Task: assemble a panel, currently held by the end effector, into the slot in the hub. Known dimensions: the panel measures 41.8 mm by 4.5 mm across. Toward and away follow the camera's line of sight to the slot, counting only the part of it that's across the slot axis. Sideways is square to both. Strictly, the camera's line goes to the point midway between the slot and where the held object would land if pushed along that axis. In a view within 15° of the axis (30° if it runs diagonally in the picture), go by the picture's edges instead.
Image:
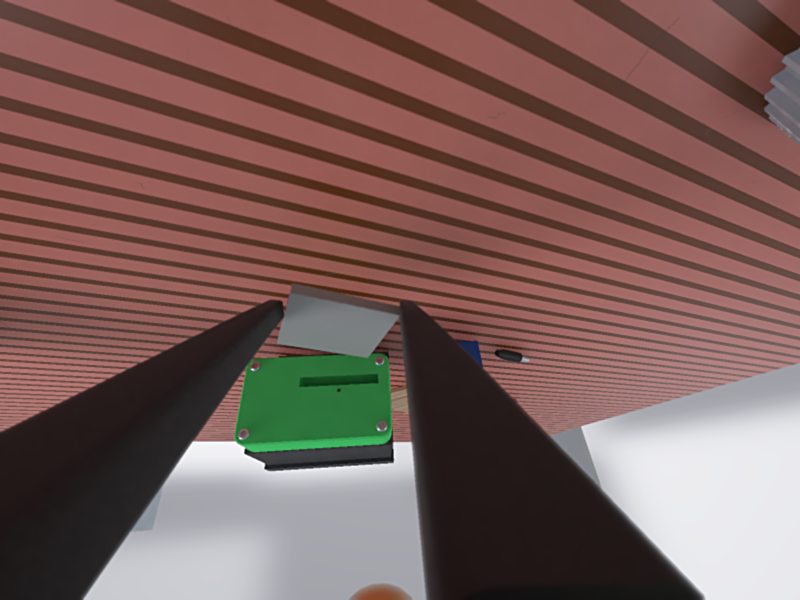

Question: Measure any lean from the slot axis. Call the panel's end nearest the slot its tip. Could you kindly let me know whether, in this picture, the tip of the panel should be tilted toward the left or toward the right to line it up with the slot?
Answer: The tip should be tilted toward the right.
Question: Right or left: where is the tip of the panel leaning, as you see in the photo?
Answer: left
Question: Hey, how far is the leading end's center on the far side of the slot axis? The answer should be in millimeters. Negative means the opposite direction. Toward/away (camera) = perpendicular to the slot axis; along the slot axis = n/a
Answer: 4
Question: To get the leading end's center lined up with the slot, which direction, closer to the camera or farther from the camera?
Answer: Closer
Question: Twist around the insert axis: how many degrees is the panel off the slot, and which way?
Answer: 3°, clockwise
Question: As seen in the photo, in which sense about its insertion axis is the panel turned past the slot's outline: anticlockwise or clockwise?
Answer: clockwise
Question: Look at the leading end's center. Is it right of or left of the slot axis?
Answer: Left
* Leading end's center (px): x=324, y=346
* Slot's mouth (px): x=339, y=380
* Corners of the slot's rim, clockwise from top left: x=300, y=377, x=378, y=373, x=378, y=383, x=299, y=387
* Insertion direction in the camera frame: [-0.05, 0.53, 0.84]
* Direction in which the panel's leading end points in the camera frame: [-0.39, 0.54, 0.75]
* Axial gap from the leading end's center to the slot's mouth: 37 mm
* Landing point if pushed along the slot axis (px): x=334, y=374
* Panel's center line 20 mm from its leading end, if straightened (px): x=318, y=326
